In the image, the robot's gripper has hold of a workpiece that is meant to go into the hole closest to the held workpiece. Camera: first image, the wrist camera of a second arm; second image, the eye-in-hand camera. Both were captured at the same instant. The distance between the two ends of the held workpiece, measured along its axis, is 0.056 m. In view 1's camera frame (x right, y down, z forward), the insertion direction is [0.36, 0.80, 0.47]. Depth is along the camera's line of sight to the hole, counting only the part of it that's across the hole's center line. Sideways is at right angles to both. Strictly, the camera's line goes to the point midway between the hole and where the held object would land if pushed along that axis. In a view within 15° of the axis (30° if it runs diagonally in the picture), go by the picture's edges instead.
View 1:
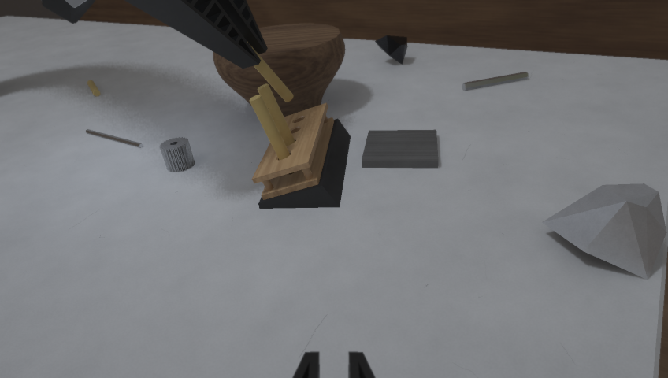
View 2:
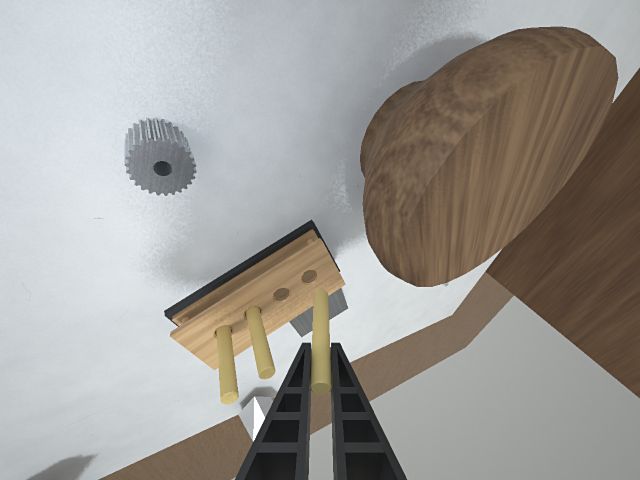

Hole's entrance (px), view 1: (299, 119)
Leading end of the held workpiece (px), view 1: (289, 98)
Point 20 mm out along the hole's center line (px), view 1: (288, 96)
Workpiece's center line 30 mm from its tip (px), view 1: (265, 70)
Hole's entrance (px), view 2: (310, 277)
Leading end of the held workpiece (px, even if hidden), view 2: (321, 294)
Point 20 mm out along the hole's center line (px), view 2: (321, 296)
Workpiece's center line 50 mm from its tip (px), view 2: (321, 374)
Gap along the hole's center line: 18.0 mm
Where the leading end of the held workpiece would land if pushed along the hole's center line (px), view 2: (310, 277)
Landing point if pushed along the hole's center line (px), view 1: (299, 119)
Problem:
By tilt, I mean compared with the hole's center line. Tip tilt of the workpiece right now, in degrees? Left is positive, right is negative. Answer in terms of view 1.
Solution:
-15°
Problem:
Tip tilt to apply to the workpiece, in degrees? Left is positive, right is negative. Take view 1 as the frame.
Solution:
+15°
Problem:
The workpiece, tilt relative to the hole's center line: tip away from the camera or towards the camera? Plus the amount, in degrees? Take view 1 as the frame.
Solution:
Away, 15 degrees
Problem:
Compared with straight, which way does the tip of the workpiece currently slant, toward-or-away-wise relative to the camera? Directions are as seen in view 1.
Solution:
Away from the camera
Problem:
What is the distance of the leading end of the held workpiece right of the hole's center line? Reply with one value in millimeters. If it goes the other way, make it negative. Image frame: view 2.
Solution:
0.2
